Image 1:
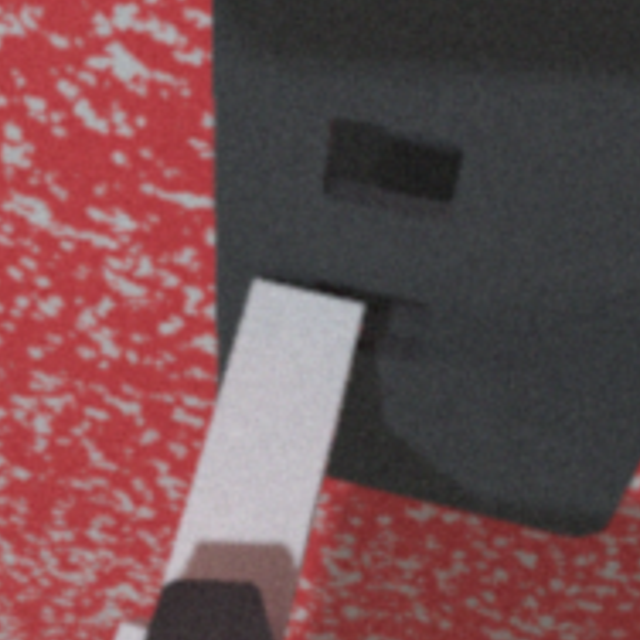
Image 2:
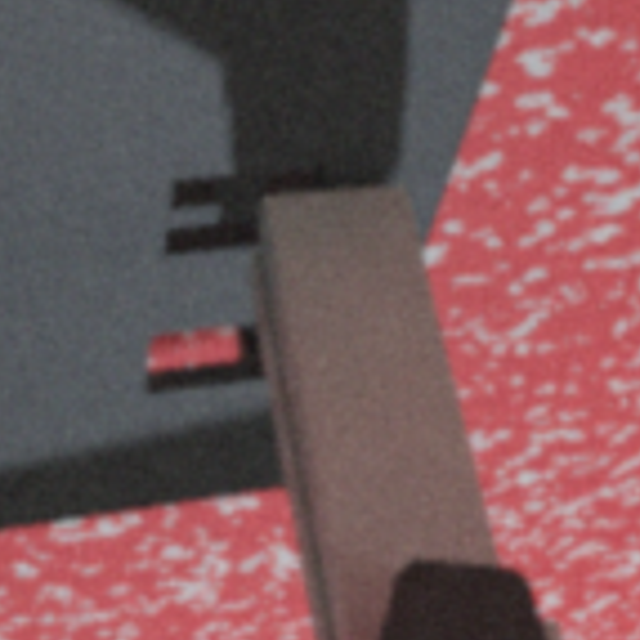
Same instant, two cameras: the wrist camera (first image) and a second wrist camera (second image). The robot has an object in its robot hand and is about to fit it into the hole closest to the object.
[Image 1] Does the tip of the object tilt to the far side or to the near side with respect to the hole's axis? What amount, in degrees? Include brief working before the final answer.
If it were straight, the object would be seen about 59° from end-on
It's seen about 62° from end-on
Its back end leans 62 - 59 = 3° to the far side, so its tip points to the near side
Final answer: Near side, 3°
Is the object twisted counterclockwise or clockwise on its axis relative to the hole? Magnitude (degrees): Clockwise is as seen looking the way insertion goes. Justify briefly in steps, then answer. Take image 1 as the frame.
Across its tip, its midline runs from [253, 307] to [358, 332]
Matched to the hole, that would run from [253, 307] to [358, 331]
So it's rolled about 1° clockwise
Final answer: Clockwise, 1°
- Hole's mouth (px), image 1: [368, 322]
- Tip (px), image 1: [305, 319]
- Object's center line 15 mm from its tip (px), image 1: [260, 487]
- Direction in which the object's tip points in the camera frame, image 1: [0.24, -0.80, 0.55]
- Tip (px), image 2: [325, 230]
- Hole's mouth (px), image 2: [244, 211]
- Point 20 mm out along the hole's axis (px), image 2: [300, 516]
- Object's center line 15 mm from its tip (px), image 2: [371, 446]
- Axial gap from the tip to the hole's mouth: 1.5 mm
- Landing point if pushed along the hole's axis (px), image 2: [321, 209]
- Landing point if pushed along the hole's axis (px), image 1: [310, 304]
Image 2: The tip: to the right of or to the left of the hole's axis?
Right
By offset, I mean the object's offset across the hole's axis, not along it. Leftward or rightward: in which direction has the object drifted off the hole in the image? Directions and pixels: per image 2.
Rightward
